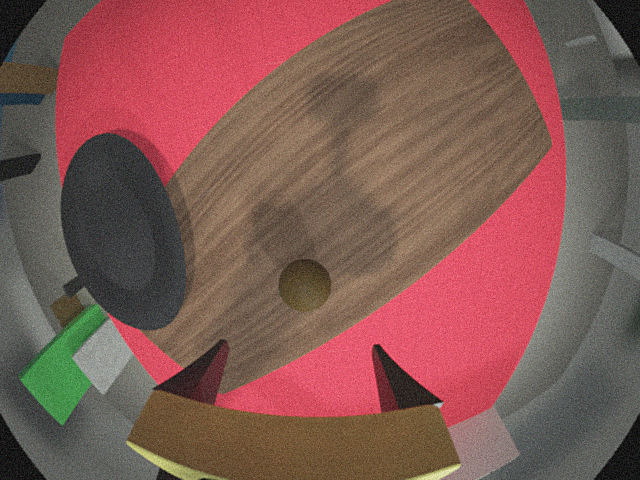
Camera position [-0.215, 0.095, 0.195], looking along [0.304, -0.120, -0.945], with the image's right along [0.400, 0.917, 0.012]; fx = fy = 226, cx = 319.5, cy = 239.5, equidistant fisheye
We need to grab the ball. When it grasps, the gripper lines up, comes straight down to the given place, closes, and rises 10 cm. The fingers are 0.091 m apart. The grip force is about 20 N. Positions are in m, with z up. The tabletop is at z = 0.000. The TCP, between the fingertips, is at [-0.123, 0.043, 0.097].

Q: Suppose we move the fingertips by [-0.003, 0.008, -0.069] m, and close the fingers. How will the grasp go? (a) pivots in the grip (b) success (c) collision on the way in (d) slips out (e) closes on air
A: b

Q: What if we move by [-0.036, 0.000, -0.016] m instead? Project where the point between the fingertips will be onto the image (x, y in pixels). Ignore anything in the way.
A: [274, 292]

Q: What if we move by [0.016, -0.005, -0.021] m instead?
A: [304, 344]
